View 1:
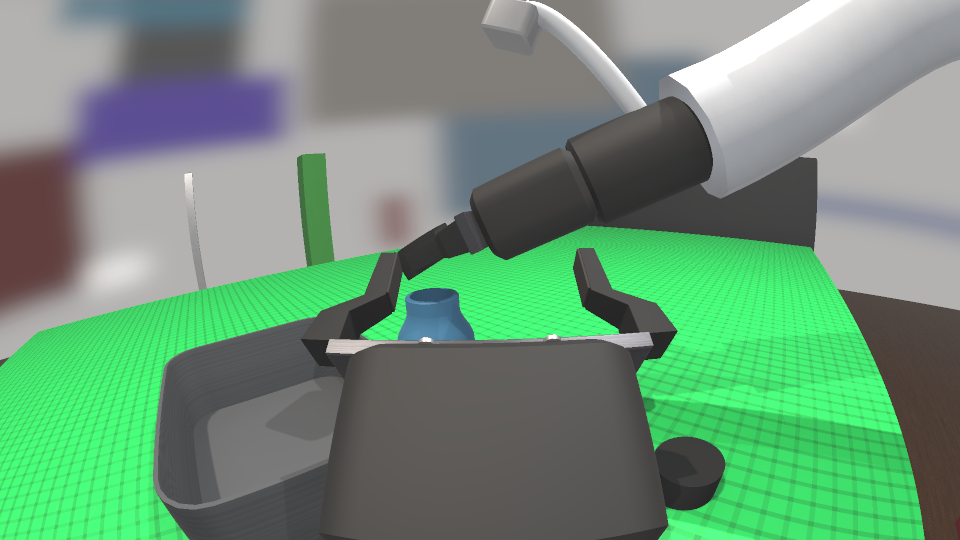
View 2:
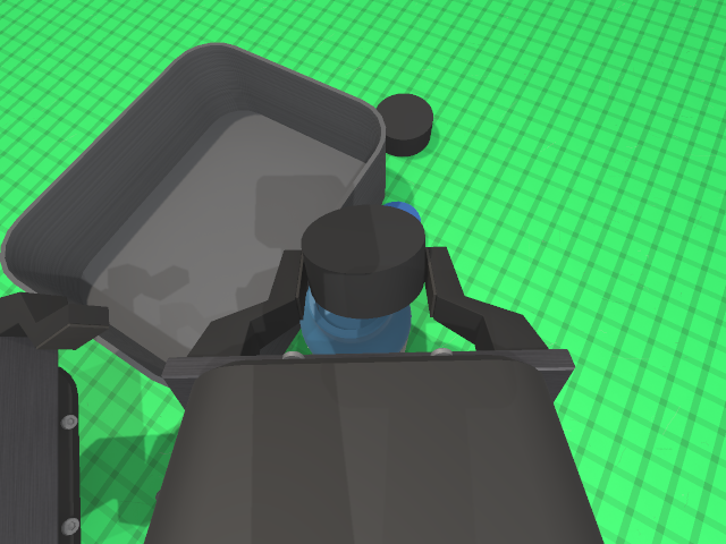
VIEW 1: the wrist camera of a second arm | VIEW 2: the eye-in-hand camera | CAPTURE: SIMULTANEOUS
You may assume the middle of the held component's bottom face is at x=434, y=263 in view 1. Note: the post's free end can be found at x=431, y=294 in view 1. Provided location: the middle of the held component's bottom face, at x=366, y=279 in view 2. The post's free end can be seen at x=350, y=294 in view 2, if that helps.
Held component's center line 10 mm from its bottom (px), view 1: x=426, y=250
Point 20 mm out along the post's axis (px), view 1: x=429, y=263
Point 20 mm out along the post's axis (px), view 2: x=346, y=275
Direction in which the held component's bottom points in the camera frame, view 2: [0.08, 0.78, 0.62]
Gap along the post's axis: 18 mm
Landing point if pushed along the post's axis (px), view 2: x=368, y=296
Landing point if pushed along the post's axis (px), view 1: x=436, y=291

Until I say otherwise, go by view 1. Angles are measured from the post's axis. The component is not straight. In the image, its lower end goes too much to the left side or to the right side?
right

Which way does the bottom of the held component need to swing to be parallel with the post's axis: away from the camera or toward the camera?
Away

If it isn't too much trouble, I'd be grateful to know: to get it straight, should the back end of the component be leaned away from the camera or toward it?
Toward

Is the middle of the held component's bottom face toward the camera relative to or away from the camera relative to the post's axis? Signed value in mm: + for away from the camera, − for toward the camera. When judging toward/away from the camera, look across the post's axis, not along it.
+6

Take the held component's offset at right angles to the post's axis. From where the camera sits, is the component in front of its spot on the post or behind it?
behind

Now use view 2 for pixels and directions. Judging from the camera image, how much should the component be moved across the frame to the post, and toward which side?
7 mm toward the left

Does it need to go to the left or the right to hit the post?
left
